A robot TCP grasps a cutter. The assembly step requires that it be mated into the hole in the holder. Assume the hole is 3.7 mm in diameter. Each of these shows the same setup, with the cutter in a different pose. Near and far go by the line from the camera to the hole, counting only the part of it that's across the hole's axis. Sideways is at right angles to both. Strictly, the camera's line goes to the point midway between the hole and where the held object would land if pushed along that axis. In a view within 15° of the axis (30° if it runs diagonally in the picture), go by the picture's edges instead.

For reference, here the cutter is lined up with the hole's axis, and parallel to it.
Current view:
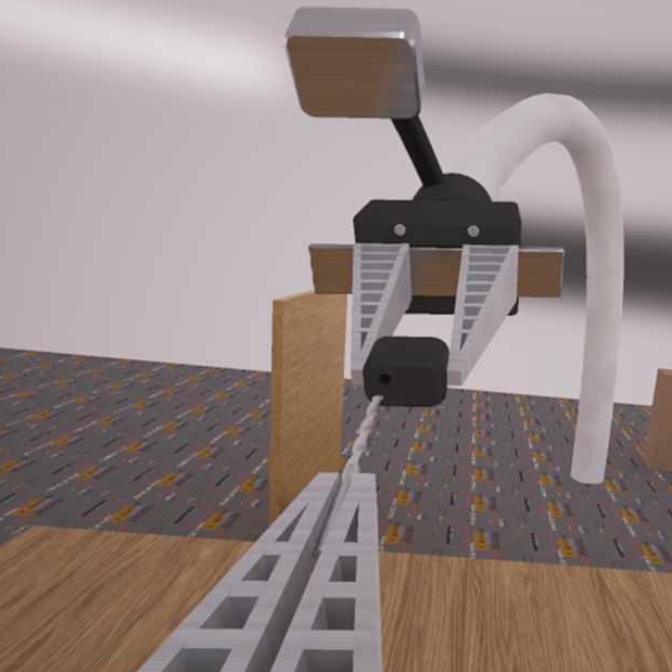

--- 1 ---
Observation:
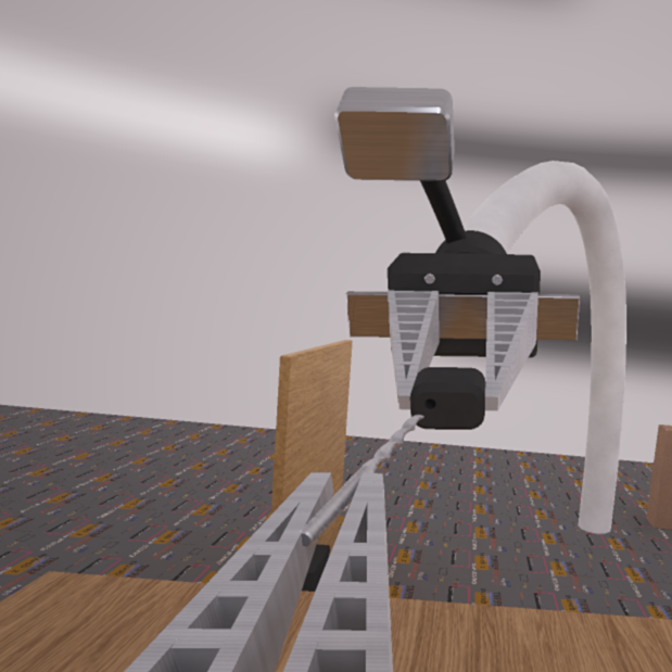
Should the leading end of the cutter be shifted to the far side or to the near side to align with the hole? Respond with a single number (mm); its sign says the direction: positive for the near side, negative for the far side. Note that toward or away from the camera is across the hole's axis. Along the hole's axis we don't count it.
-7.5
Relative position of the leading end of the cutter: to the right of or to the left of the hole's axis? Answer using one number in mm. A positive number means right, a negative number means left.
-2.5
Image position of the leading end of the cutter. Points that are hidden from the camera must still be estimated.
[418, 417]

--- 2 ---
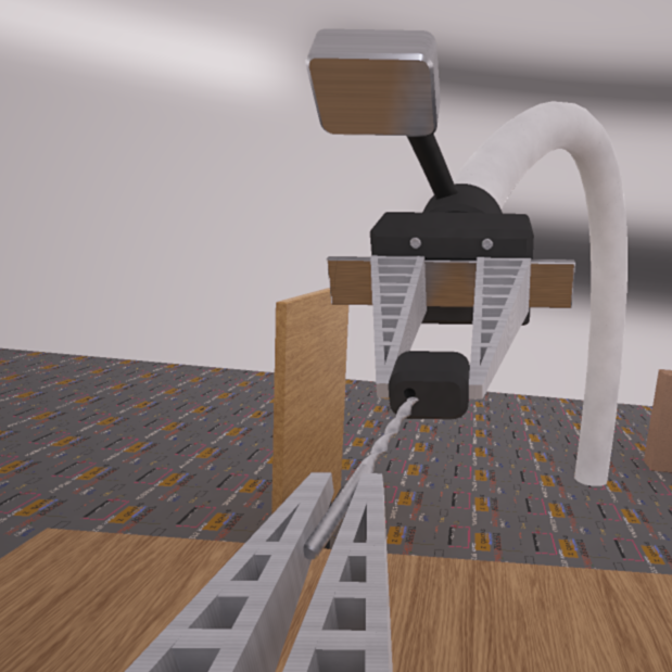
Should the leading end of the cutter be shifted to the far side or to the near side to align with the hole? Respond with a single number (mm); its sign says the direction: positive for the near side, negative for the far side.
-7.6
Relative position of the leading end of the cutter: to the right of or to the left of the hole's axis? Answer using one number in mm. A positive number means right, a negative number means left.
1.4
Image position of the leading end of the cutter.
[412, 399]

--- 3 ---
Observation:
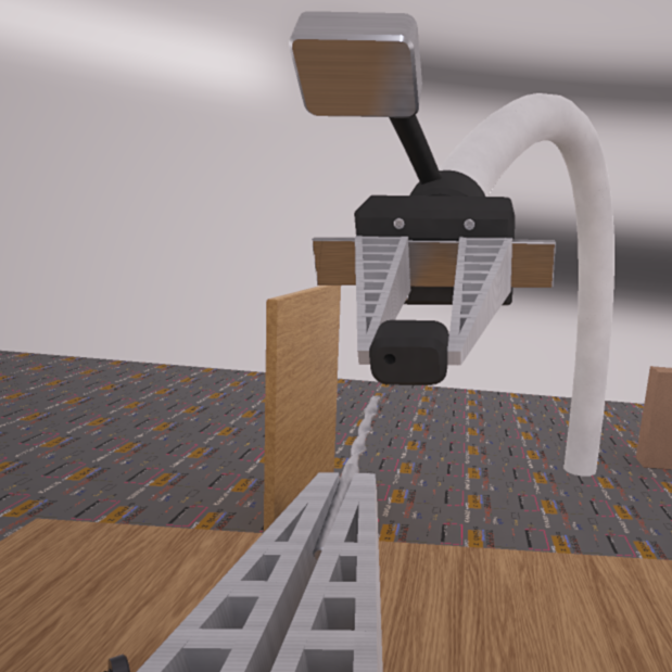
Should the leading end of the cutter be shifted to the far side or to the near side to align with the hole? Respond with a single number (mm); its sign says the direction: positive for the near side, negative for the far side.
-0.1
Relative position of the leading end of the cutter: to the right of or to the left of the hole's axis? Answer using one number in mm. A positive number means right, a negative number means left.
0.0
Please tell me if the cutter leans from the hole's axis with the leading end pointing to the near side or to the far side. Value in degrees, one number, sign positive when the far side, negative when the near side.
0
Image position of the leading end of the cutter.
[376, 398]
